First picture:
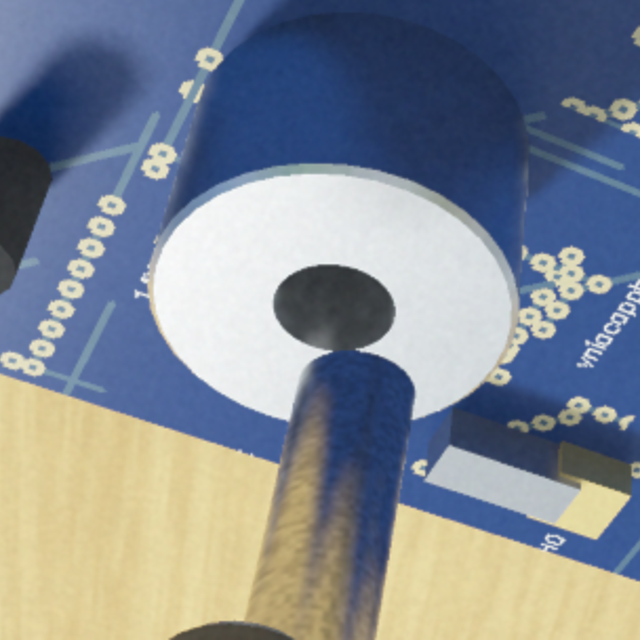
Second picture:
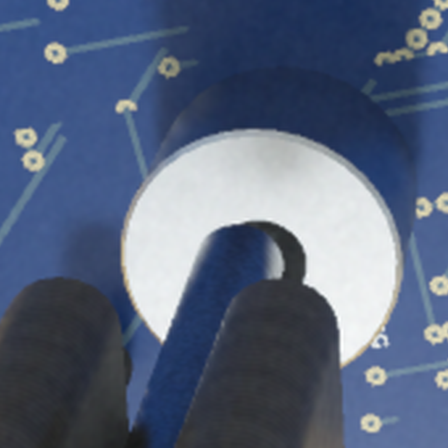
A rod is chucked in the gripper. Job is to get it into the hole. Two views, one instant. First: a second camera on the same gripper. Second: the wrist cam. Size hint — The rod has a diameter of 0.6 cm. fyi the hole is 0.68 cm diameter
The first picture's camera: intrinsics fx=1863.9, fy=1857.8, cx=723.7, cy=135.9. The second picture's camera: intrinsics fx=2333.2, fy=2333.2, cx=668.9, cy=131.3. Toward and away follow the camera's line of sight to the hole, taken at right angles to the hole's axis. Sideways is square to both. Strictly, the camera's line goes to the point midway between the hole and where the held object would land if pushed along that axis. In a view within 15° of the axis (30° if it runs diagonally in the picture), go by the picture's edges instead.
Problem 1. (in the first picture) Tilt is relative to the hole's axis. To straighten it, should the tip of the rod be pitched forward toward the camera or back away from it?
The tip should be pitched back away from the camera.
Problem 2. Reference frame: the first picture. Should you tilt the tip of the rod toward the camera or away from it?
away
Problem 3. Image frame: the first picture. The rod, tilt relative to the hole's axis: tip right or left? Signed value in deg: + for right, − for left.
1.5
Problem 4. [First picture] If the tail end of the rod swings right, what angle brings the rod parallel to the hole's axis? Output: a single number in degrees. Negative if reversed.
1.5
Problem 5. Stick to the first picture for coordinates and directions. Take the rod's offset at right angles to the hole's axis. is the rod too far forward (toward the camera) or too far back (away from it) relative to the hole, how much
too far forward, 3.5 mm
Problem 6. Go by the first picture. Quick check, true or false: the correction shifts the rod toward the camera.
False
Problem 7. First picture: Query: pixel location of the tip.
(357, 389)
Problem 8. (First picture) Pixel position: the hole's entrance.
(334, 308)
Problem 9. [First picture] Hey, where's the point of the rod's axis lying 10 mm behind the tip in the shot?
(325, 551)
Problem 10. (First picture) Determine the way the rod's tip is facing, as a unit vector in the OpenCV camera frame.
[0.00, -0.66, 0.75]
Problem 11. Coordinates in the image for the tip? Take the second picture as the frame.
(239, 263)
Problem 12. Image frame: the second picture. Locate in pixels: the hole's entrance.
(260, 262)
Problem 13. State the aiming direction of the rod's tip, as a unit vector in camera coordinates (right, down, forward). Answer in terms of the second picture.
[-0.02, -0.40, 0.91]
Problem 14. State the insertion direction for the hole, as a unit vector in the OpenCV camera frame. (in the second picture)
[-0.02, -0.35, 0.94]
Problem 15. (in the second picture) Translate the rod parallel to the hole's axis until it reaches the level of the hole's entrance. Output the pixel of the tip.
(259, 212)
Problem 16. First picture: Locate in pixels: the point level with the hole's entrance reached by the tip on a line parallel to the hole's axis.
(376, 268)
